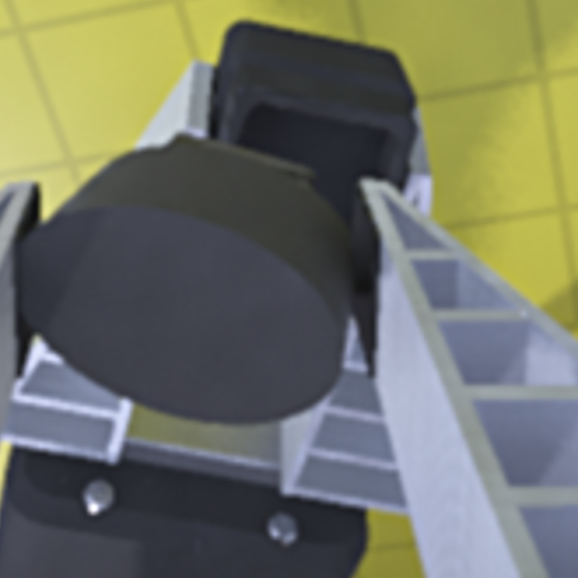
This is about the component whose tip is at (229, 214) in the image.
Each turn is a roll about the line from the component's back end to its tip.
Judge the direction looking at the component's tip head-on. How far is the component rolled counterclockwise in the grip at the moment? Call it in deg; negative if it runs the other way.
+13

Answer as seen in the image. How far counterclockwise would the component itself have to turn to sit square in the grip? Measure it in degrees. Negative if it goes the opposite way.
+13

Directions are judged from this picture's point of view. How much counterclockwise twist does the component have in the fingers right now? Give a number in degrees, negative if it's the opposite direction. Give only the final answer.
-13
